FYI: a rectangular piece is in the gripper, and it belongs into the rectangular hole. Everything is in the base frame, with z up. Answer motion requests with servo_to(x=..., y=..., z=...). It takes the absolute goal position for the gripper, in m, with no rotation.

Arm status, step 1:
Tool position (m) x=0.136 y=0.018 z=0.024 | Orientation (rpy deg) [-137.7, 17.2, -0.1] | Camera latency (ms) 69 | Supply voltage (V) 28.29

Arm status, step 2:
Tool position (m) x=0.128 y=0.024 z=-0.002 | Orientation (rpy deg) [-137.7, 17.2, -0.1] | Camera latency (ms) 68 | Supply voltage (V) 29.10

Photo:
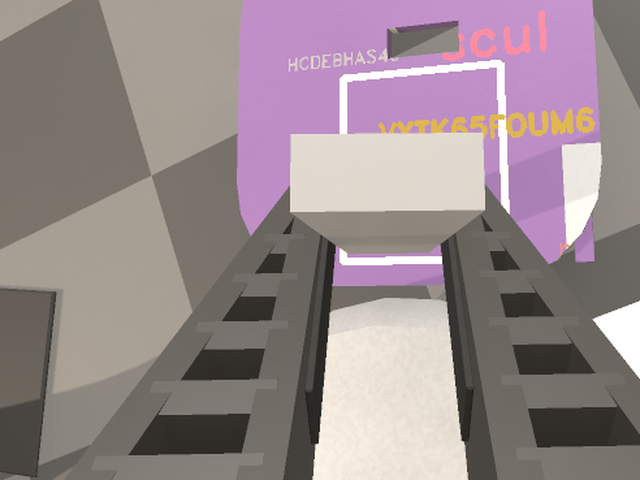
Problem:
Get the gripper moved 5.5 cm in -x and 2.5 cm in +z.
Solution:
servo_to(x=0.073, y=0.024, z=0.023)
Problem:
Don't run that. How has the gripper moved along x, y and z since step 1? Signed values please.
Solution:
x=-0.008 y=0.006 z=-0.026
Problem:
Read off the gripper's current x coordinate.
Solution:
0.128 m
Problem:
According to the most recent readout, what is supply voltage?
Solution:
29.10 V
